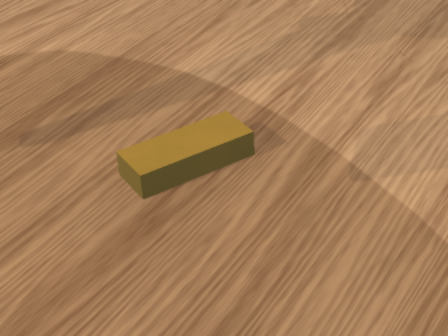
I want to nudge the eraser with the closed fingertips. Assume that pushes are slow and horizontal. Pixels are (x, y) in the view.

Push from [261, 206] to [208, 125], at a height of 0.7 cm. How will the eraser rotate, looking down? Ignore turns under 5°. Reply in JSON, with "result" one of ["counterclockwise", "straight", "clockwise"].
{"result": "counterclockwise"}
